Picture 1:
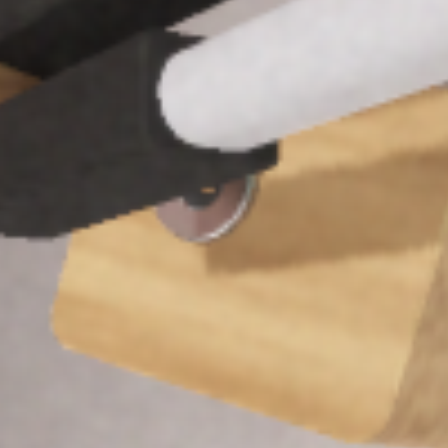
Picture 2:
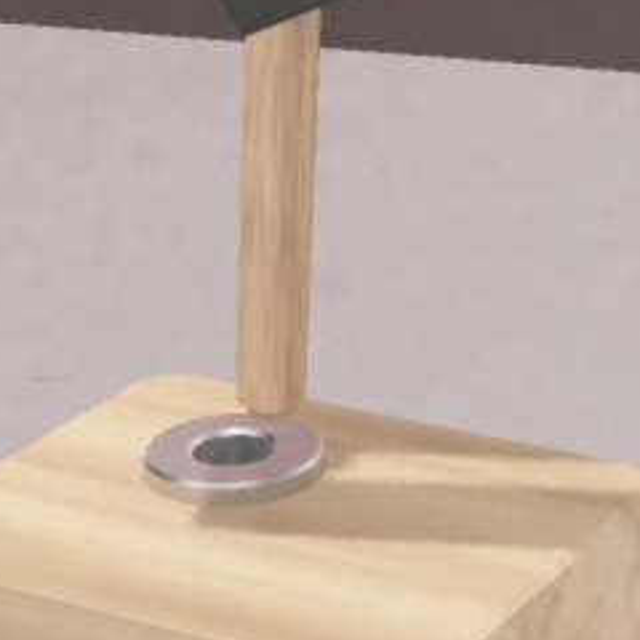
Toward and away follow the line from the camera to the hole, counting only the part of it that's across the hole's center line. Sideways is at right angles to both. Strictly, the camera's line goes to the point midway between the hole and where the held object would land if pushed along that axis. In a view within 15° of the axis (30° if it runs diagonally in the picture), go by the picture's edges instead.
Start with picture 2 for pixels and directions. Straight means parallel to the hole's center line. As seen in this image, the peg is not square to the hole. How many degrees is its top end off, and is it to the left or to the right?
5 degrees, to the right

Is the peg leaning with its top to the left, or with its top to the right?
Top to the right

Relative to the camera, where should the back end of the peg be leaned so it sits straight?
Away from the camera

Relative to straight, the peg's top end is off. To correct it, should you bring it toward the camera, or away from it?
away

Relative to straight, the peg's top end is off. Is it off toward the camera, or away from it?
toward

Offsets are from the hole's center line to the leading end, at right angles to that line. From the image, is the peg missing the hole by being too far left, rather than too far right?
No

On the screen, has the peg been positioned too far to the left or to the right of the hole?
It has been positioned too far to the right.

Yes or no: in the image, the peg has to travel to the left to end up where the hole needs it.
Yes

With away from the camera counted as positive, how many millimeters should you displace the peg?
1.1 mm

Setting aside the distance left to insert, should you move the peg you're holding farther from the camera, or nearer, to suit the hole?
Farther

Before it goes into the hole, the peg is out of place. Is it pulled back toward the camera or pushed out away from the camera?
Pulled back
